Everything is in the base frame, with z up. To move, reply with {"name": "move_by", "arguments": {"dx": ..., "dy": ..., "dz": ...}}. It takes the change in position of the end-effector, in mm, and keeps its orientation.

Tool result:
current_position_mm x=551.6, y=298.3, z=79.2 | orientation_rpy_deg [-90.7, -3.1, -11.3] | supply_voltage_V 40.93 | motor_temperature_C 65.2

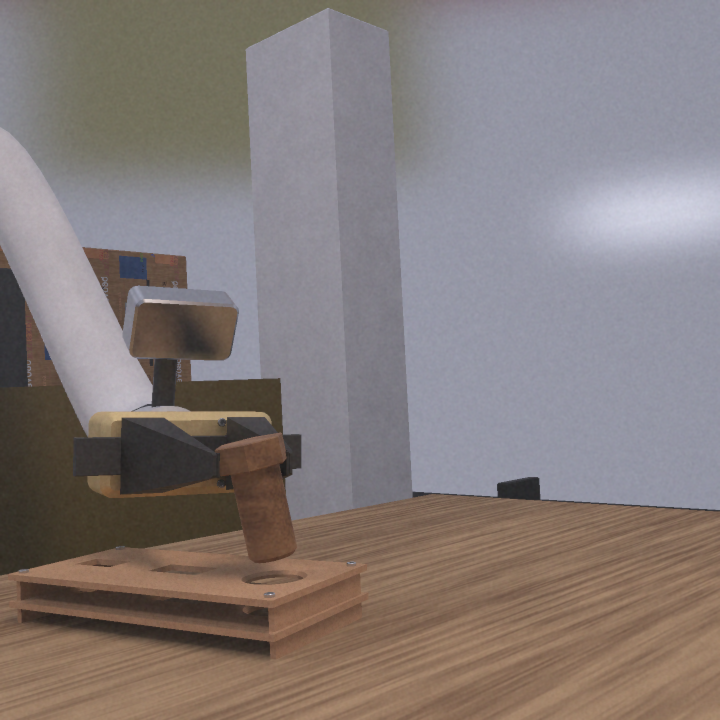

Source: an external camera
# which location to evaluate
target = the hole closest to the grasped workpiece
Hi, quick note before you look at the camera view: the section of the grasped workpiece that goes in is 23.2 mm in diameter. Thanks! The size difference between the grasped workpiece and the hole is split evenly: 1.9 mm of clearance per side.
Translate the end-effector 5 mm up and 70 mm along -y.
{"name": "move_by", "arguments": {"dx": 0.0, "dy": -70.0, "dz": 5.0}}
